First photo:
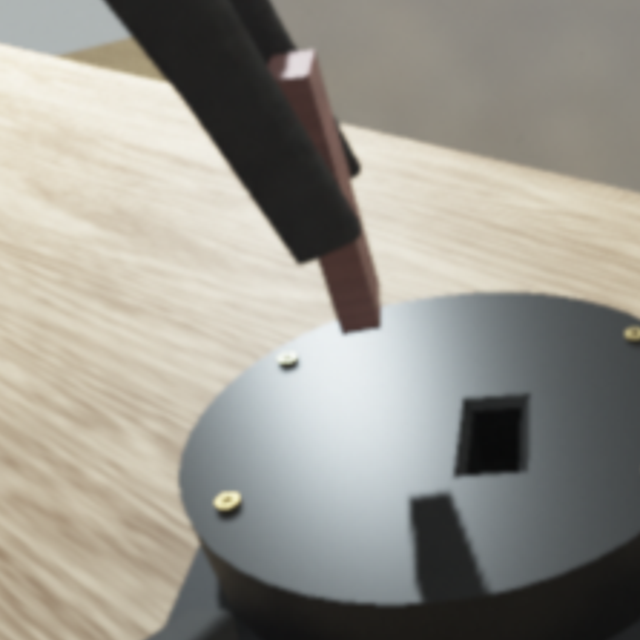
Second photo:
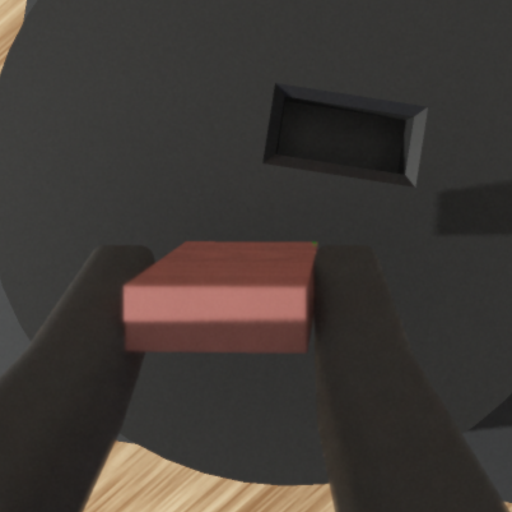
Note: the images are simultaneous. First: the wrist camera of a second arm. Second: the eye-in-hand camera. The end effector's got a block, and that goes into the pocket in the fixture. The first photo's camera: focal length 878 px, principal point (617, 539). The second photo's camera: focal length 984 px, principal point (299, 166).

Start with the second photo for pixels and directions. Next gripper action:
Tilt the block's tail end 3 degrees to the right and 2 degrees toward the top of the picture, pivoting on its leading end. Twist it 9 degrees clockwise, as seen from its tail end. Move the block 16 mm to the right and 21 mm toward the top of the picture. Then guide it straight in.
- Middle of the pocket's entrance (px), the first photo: (493, 433)
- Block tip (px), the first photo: (362, 309)
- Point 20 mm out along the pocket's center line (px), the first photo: (479, 347)
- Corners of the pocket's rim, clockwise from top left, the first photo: (471, 402), (520, 399), (518, 466), (463, 470)
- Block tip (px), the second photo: (251, 265)
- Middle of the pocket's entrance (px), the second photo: (345, 135)
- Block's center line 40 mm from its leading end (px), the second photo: (219, 313)
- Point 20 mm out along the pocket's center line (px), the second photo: (351, 131)
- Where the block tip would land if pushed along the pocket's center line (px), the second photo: (258, 252)
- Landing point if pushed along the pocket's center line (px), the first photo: (387, 407)
